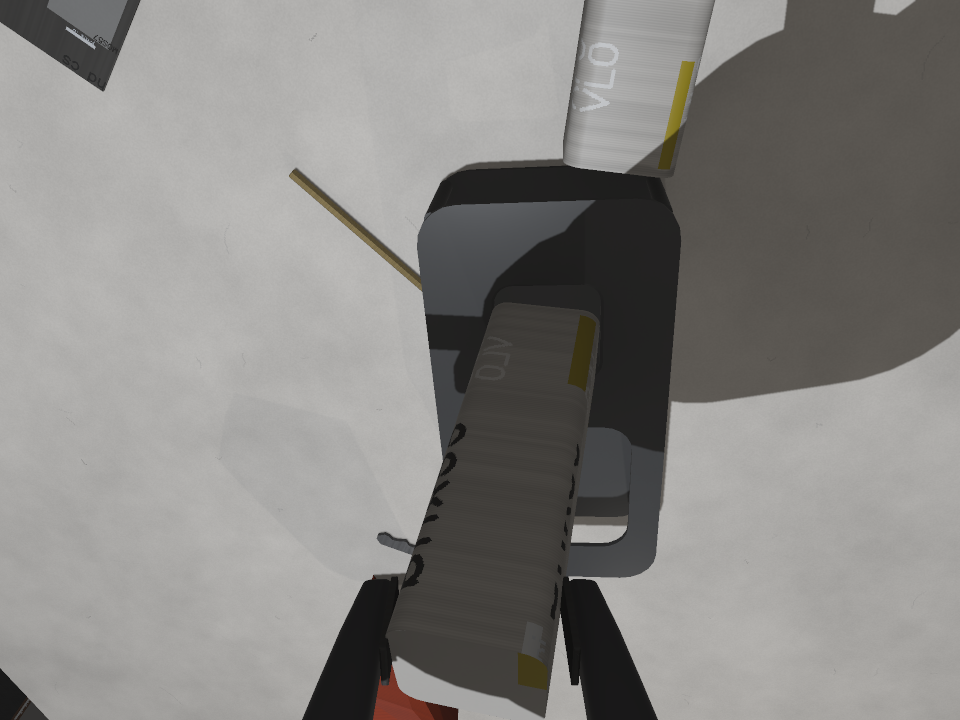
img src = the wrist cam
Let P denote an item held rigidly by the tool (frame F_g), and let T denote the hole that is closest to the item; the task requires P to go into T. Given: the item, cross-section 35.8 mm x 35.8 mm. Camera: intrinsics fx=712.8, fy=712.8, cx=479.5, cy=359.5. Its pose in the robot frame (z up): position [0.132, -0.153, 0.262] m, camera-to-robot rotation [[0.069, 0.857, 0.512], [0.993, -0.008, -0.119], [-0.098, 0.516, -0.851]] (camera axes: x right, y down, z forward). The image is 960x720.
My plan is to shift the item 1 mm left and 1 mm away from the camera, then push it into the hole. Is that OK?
Not yet. That move goes the wrong way. Swing the item's tail end 7 degrees right and 11 degrees towards the camera, pivoting on its tip. Twist it 4 degrees counterclockwise, as seen from its tail end. Shift the item 1 mm right and 1 mm away from the camera. Then guide it straight in.
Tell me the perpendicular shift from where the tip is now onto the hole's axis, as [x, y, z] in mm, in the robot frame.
[1.0, 1.0, 0.0]
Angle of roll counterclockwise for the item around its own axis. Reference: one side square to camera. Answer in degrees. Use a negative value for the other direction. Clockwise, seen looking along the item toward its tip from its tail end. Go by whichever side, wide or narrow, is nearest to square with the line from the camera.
8
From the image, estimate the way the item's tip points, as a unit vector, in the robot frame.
[-0.19, 0.13, -0.97]
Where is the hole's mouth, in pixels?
[547, 333]
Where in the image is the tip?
[544, 347]
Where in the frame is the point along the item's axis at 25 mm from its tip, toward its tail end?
[532, 399]
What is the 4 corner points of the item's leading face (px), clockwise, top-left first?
[491, 300], [601, 312], [593, 391], [494, 379]
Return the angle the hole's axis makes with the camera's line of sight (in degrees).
29
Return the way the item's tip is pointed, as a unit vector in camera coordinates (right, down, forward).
[0.22, -0.66, 0.72]
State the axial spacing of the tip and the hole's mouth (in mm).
11
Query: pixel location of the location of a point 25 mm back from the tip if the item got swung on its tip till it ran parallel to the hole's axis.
[542, 388]
